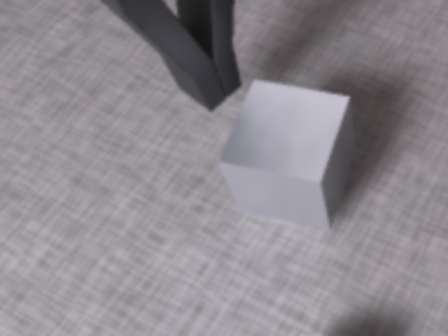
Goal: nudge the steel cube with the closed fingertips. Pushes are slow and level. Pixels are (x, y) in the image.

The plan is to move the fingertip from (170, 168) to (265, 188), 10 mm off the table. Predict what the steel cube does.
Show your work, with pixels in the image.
In the image, it goes mostly right.
The center of mass is at (292, 156). Projected to the push's height, it's at (296, 169).
The push's line passes below the center of mass.
Pushing right, below the center of mass, turns it counterclockwise.
Answer: It slides, and turns counterclockwise by about 20° (seen from above).
